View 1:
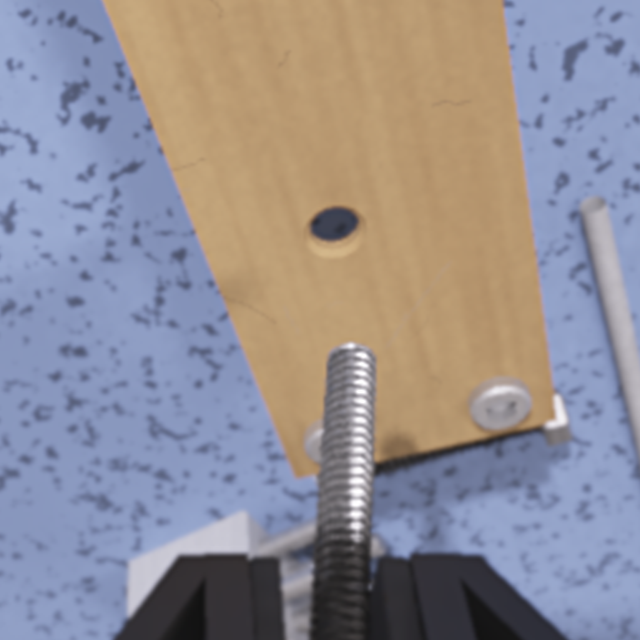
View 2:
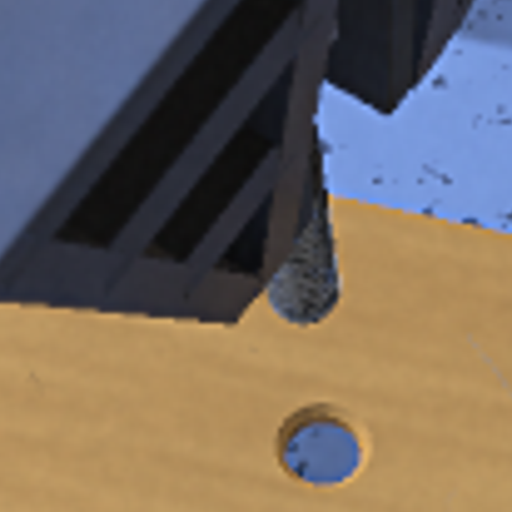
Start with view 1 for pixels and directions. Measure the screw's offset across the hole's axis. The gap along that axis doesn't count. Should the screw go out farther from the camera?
Yes

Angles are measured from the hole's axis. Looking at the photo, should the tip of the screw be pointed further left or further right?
It should be pointed further left.

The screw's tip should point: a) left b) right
a

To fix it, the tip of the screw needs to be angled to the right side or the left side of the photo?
It needs to be angled to the left side.
